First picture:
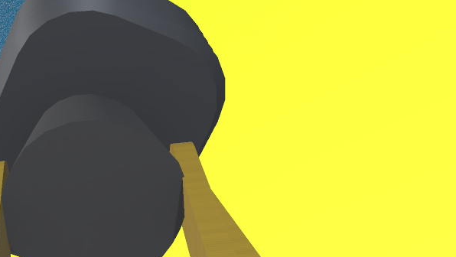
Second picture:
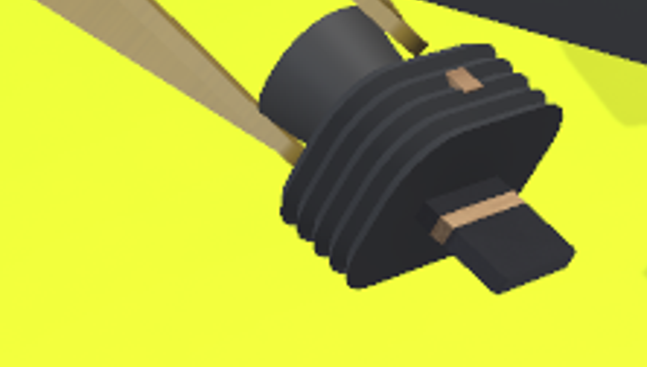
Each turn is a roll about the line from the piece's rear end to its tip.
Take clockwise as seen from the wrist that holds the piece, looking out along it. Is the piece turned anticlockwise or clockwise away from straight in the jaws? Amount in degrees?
clockwise, 28°

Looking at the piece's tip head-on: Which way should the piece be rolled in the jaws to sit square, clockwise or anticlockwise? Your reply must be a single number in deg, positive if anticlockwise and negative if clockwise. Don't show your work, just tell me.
-28
